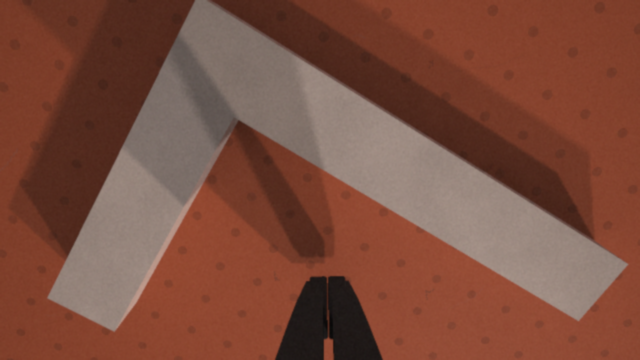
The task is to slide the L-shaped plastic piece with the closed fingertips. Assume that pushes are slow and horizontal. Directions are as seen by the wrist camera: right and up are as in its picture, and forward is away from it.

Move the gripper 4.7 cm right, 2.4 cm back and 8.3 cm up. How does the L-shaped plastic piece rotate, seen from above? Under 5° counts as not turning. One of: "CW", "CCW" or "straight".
CCW

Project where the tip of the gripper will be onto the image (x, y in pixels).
[496, 8]
